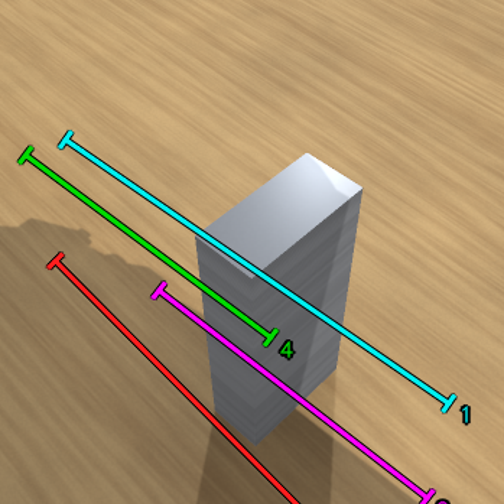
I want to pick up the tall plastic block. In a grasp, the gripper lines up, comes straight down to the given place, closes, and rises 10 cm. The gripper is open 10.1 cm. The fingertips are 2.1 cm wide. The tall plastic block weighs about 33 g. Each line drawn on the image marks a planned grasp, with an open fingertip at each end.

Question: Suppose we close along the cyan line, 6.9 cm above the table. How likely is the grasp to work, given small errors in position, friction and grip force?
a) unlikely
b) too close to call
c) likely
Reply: c
